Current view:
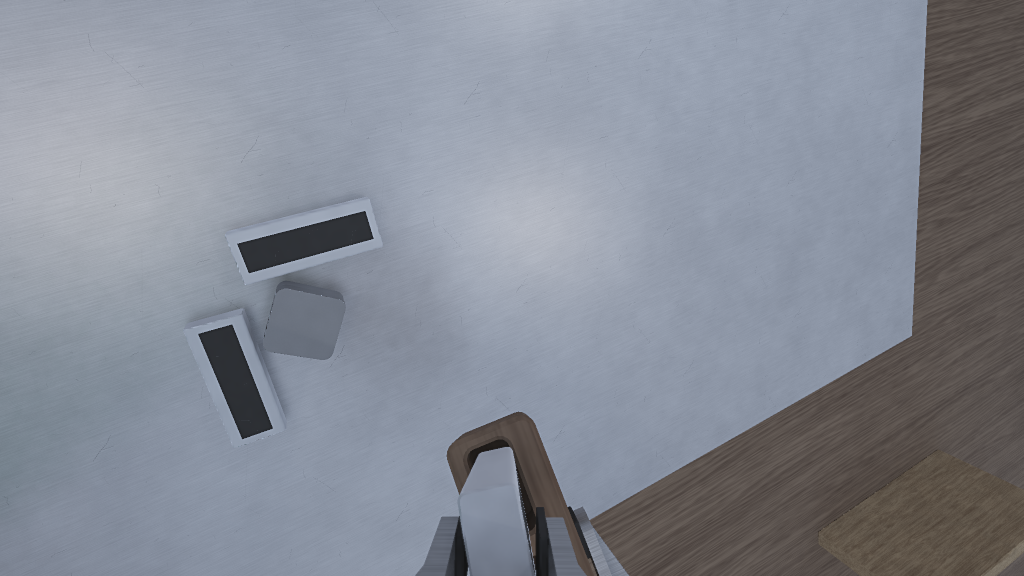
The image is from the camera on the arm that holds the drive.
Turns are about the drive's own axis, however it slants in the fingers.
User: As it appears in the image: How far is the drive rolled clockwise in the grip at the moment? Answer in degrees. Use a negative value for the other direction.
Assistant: -12.5
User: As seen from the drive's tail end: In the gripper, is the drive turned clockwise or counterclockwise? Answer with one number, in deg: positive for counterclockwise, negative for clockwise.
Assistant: 12.5
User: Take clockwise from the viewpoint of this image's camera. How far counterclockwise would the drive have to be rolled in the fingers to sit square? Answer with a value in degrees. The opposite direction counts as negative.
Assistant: -12.5
